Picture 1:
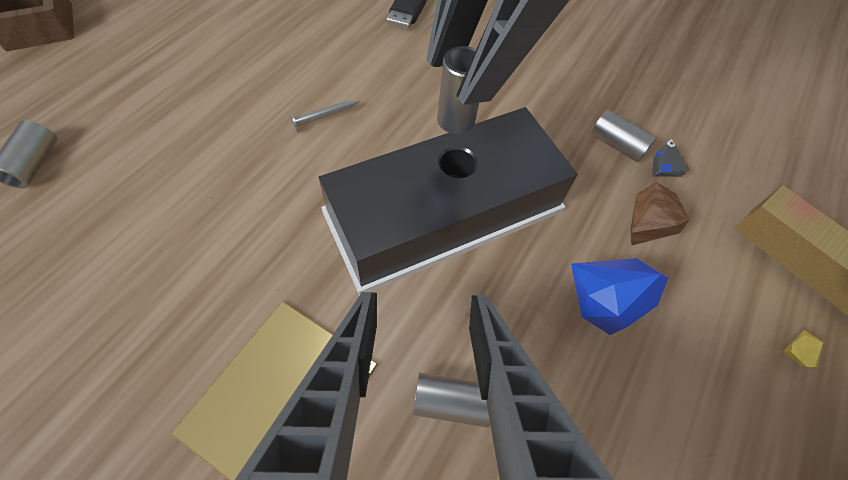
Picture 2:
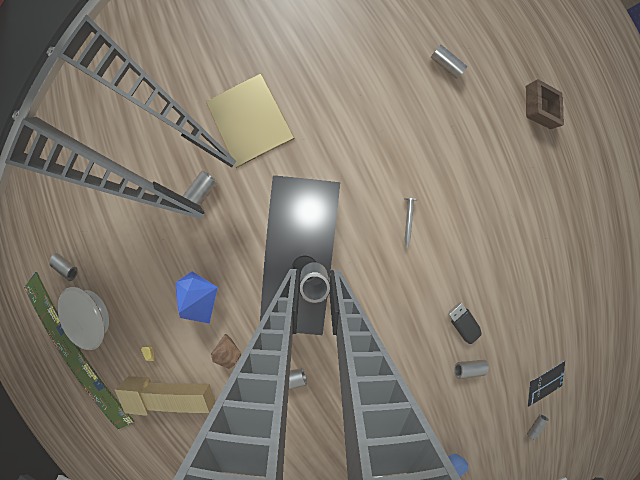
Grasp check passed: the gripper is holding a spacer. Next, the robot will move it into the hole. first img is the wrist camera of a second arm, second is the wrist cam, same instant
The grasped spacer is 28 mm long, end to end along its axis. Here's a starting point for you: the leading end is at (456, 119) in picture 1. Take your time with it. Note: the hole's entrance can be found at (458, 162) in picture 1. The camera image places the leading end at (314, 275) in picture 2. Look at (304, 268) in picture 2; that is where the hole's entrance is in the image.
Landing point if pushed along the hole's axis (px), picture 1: (450, 153)

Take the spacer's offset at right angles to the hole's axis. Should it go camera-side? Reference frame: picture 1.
Yes.
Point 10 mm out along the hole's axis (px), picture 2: (304, 272)
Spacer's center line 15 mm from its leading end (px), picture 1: (460, 90)
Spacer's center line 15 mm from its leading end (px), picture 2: (314, 281)
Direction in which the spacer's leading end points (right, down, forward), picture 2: [-0.02, -0.08, 1.00]
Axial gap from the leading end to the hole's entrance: 20.8 mm

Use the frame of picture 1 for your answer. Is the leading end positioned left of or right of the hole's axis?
Left

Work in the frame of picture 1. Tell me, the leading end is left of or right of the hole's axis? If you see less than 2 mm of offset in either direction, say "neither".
Left
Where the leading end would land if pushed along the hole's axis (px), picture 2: (313, 268)

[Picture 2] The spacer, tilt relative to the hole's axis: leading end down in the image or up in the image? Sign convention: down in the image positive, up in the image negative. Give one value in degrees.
0
